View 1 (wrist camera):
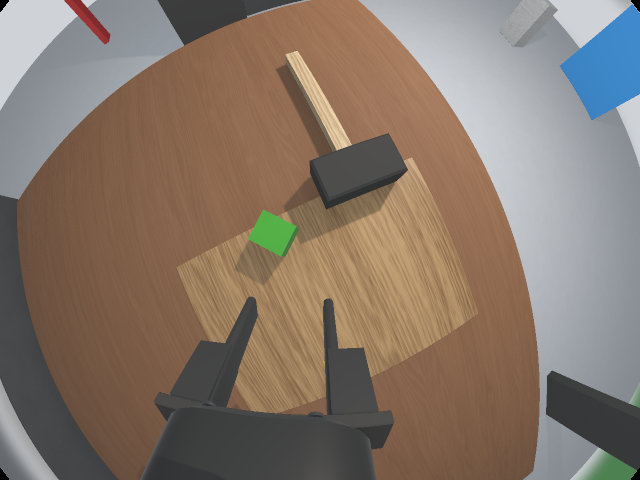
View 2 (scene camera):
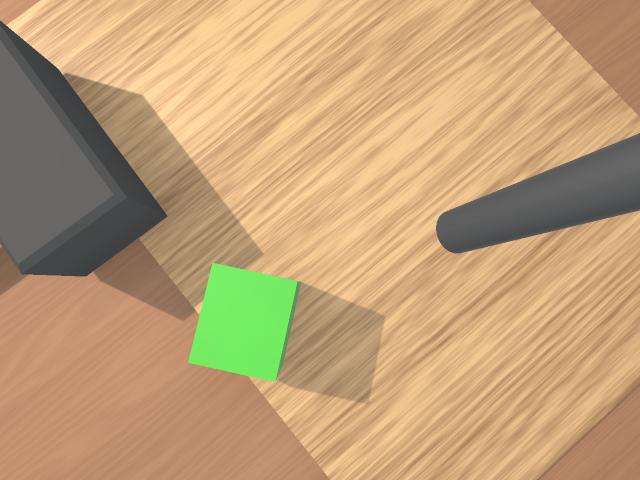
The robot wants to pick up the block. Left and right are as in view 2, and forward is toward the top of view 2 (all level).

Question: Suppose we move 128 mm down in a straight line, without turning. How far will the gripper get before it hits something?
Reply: All the way
